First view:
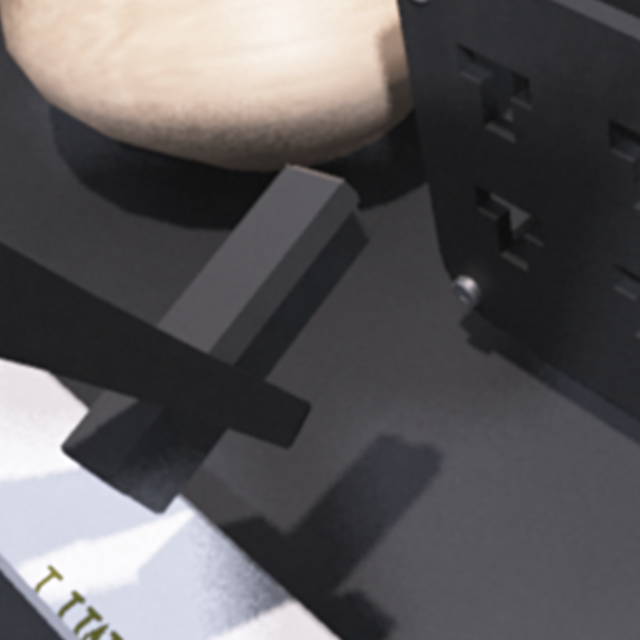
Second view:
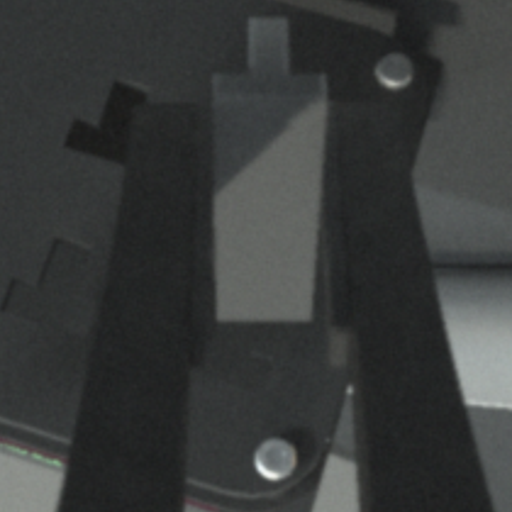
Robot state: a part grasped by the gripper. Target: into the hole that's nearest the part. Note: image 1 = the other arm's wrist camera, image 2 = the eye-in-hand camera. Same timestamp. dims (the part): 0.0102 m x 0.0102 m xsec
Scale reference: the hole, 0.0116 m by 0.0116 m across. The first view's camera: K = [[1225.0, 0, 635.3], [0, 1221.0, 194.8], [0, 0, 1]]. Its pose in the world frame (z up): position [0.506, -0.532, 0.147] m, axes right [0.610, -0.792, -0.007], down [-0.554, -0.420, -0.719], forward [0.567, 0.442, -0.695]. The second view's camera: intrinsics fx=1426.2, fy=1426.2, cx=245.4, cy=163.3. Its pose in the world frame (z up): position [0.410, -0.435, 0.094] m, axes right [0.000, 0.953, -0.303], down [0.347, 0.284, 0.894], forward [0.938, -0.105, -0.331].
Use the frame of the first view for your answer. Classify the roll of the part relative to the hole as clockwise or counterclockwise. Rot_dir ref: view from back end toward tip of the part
Counterclockwise

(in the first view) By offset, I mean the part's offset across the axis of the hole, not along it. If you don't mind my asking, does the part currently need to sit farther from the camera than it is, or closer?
closer

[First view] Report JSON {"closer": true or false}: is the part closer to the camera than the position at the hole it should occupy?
{"closer": false}

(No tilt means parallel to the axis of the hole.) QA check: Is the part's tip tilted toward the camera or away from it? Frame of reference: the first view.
The tip is tilted 9° toward the camera.

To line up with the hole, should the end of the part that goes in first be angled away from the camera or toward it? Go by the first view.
away

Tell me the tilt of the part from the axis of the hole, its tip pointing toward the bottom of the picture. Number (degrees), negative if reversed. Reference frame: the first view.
-15

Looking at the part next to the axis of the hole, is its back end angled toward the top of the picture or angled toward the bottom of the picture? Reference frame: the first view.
Down
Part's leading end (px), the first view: (343, 198)
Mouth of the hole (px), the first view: (495, 98)
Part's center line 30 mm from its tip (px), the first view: (167, 425)
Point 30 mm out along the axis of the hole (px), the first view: (303, 243)
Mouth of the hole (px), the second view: (231, 335)
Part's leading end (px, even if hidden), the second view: (263, 283)
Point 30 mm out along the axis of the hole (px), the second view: (229, 269)
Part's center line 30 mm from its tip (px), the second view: (267, 110)
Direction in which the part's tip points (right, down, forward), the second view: [0.00, 0.61, 0.79]
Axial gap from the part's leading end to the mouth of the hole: 21.7 mm
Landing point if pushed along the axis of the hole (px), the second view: (261, 329)
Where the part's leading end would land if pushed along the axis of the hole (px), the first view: (476, 99)

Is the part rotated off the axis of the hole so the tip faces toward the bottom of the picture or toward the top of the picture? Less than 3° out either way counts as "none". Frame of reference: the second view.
Down

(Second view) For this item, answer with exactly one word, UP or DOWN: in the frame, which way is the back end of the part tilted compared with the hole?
UP
